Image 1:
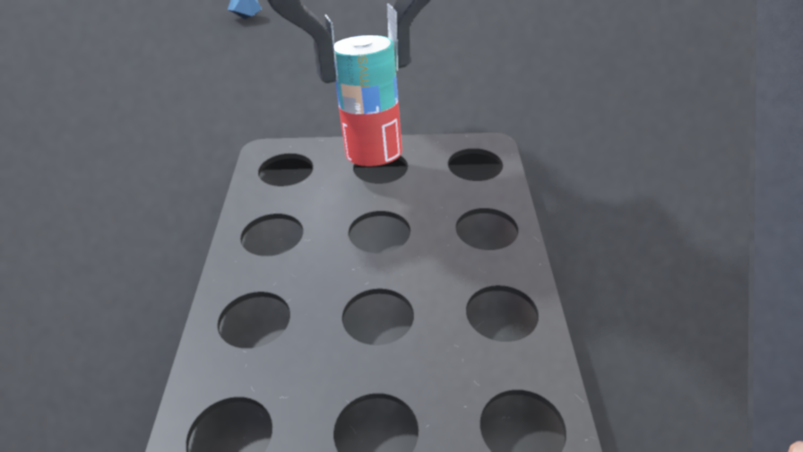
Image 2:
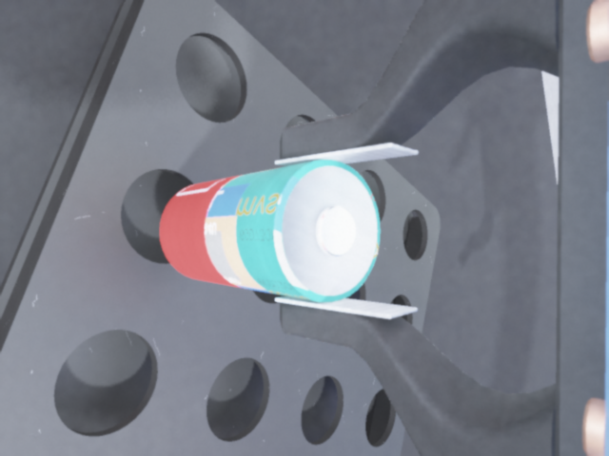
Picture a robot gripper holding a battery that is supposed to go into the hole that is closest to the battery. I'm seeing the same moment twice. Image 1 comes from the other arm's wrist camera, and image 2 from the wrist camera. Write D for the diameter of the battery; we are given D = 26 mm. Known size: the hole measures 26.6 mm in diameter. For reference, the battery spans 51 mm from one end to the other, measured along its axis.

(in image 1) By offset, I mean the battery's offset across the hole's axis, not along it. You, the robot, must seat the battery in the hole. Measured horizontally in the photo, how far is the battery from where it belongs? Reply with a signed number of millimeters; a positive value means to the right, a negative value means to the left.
-2.7 mm
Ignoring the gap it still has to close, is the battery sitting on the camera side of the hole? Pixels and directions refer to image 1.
Yes
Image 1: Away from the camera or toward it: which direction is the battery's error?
Toward the camera.
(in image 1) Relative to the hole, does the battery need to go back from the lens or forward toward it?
Back from the lens, 5.7 mm.
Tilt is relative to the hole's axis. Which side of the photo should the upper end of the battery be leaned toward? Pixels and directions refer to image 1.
The right.
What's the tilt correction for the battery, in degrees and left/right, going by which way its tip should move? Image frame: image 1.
2.4° left
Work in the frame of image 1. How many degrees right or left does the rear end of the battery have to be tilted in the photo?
2.4° right.
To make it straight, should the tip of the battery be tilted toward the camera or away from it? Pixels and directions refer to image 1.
The tip should be tilted 8.2° away from the camera.
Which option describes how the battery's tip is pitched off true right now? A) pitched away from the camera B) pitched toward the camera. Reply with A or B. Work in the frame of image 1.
B
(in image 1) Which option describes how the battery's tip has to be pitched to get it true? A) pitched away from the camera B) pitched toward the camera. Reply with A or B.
A
